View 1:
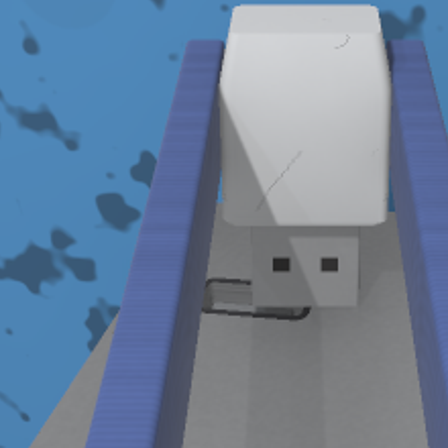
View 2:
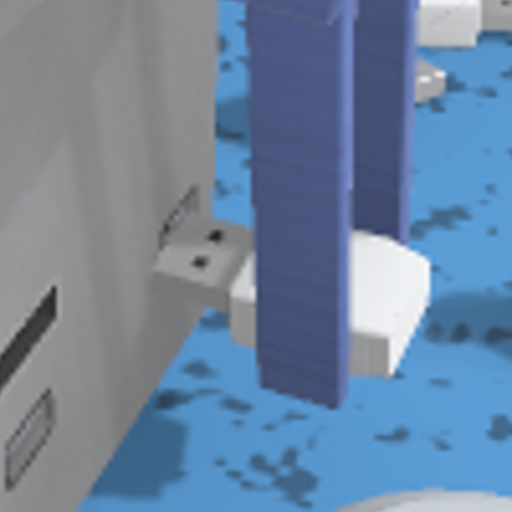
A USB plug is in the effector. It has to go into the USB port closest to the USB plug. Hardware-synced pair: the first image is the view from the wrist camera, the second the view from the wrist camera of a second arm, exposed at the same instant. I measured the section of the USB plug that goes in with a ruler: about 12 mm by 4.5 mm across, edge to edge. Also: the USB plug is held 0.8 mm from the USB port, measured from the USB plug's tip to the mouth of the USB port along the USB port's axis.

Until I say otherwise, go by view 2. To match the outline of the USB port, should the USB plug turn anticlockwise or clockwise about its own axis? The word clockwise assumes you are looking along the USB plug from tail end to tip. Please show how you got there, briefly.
Across its tip, its midline runs from [150, 280] to [187, 221]
Matched to the USB port, that would run from [150, 270] to [187, 230]
So it's rolled about 15° anticlockwise
Answer: clockwise
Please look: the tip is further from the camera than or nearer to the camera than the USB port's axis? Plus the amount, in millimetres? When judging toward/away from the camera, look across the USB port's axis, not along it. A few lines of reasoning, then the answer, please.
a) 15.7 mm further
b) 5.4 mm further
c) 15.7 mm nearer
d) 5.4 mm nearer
View 2: tip at [169, 250], USB port at [179, 226]
View 1: tip at [305, 296], USB port at [253, 298]
Let g be the gap along the axis, d the offset away from view 2's camera, and s the offset downward in view 2
s ≈ 3.3 mm
In view 2 it looks -0.7 mm out along the axis: 0.96 g + 0.27 d = -0.7
In view 1 it looks 5.9 mm across the axis (right is positive): -0.6 d + 0.8 s = 5.9
Solving: g = 0.8 mm, d = -5.4 mm
Answer: d
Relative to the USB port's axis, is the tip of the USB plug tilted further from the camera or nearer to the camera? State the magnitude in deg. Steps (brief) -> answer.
If it were straight, the USB plug would be seen about 74° from end-on
It's seen about 71° from end-on
Its tail end leans 74 - 71 = 3° nearer to the camera, so its tip points further from the camera
Answer: 3° further
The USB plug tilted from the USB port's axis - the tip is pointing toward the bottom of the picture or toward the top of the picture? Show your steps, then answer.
Tip at [169, 250]
30 mm back along its center line: [381, 311]
If it were straight, that would be at [388, 291]
The difference has a component of 20.2 px toward the bottom of the picture
At about 7.74 px/mm, that's 20.2 / 7.74 = 2.6 mm
Its tail end leans asin(2.6 / 30) = 5° that way, so its tip points toward the top of the picture
Answer: up
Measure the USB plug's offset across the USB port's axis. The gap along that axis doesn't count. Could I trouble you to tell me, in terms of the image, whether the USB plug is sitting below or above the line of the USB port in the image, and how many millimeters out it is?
Below, 3.3 mm
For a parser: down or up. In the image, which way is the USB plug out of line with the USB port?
down
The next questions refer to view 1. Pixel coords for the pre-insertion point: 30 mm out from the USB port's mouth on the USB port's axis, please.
[220, 64]
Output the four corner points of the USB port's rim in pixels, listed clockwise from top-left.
[209, 281], [311, 289], [300, 316], [195, 307]
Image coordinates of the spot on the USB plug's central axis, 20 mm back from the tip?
[305, 140]
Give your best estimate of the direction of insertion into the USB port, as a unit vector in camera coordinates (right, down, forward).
[0.10, 0.90, 0.43]
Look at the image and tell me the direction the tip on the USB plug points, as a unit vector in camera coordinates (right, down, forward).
[0.00, 0.91, 0.41]
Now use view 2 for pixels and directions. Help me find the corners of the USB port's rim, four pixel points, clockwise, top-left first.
[194, 188], [193, 222], [163, 265], [163, 231]
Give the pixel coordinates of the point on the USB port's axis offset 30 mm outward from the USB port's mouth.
[394, 266]
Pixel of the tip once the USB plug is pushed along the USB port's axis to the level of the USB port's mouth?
[163, 249]
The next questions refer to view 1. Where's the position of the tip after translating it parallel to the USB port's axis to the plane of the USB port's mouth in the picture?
[306, 302]
